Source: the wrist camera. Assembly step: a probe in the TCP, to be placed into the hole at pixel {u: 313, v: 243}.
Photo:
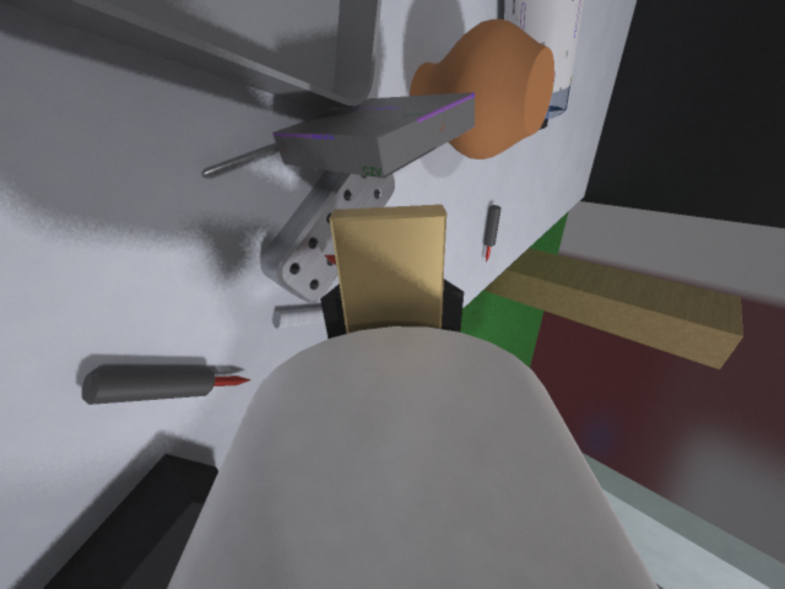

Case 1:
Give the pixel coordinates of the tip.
[325, 255]
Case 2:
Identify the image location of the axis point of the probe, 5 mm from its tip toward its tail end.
[330, 257]
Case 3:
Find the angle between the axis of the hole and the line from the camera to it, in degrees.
39 degrees
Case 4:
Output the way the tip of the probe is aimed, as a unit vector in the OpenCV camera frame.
[-0.75, -0.32, 0.57]
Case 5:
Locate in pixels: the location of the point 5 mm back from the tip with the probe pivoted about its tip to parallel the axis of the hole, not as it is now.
[330, 257]
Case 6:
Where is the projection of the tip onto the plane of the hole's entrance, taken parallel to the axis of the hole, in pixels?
[321, 254]
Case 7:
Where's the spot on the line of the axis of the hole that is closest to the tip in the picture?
[316, 244]
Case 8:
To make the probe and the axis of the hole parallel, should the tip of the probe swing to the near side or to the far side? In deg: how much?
0 degrees
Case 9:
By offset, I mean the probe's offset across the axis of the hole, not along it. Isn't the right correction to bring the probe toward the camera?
Yes
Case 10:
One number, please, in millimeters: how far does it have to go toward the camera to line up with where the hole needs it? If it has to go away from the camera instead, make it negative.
+8 mm
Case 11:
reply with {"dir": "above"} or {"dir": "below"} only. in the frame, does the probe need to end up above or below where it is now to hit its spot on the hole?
{"dir": "above"}
